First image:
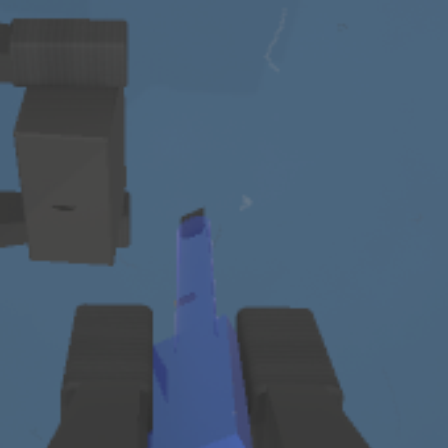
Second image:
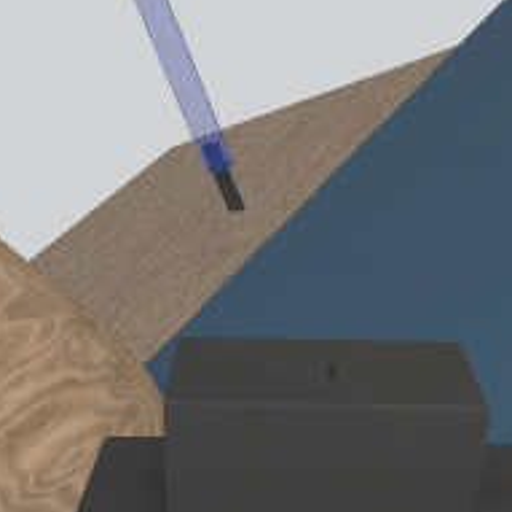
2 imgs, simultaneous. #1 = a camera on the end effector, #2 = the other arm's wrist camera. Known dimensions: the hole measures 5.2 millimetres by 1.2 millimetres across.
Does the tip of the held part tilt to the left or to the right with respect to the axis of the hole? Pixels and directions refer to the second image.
Right
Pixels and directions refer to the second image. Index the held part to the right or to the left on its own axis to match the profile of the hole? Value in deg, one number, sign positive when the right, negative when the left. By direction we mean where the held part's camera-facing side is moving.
-28
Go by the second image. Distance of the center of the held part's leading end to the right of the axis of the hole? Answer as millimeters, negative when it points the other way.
-11.4
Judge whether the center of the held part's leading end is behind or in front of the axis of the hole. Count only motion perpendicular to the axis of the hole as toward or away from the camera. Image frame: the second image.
Behind
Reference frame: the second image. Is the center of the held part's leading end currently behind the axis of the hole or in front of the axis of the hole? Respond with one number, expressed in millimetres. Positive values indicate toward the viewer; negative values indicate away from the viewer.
-24.0
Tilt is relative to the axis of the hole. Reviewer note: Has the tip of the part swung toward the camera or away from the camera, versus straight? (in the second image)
The tip has swung 2° toward the camera.
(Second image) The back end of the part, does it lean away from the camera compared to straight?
Yes
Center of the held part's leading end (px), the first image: x=193, y=214
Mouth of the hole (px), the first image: x=64, y=208
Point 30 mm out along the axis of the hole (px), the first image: x=36, y=335
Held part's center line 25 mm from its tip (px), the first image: x=194, y=277
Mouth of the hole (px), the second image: x=332, y=370
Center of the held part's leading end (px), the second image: x=238, y=210
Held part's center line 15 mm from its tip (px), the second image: x=189, y=93
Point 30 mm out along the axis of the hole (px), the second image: x=348, y=77
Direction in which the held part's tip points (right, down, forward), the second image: [0.37, 0.85, 0.37]
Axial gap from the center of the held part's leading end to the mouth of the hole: 10.3 mm
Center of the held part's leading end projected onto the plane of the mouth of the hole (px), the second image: x=237, y=288
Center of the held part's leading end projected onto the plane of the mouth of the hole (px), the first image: x=196, y=173
